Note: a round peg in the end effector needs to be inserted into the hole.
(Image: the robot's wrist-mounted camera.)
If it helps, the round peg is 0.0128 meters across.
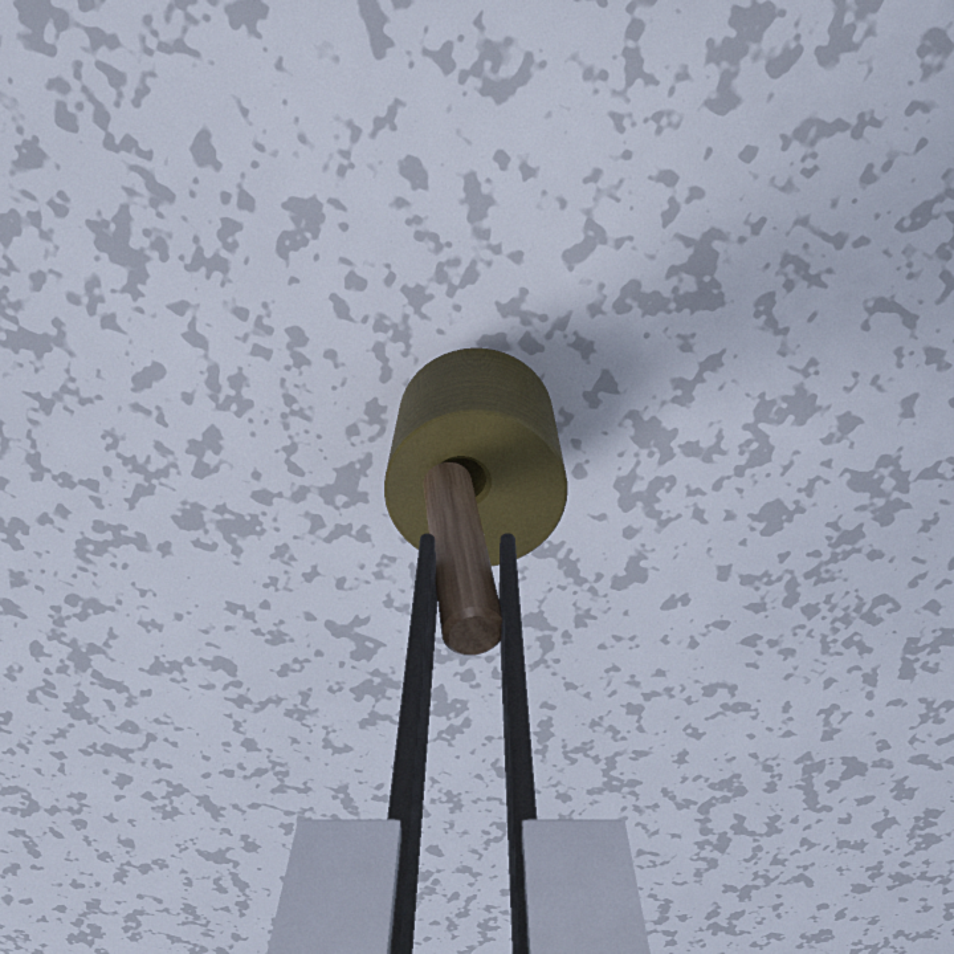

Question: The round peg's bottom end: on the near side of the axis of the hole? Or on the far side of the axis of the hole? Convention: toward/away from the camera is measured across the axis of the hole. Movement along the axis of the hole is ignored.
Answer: near side
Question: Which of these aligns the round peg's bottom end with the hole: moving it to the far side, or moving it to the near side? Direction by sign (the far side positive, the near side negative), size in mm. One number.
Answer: 0.7
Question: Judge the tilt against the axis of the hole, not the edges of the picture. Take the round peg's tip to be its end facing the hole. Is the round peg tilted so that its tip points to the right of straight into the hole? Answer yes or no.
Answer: no
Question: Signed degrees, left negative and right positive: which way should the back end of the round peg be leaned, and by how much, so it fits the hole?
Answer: -7°
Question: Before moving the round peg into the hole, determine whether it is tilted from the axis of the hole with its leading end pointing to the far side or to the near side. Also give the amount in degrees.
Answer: 0°
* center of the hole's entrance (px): (461, 482)
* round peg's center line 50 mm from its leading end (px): (468, 601)
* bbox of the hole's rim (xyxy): [437, 460, 486, 503]
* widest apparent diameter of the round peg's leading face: 38 px
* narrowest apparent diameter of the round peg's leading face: 32 px
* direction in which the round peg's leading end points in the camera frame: [-0.12, -0.50, 0.86]
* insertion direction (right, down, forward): [0.00, -0.50, 0.87]
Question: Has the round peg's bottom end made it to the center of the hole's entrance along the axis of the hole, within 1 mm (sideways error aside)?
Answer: yes
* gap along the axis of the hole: 0.8 mm
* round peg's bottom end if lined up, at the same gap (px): (461, 483)
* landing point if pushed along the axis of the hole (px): (447, 479)
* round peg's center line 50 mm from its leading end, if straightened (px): (439, 600)
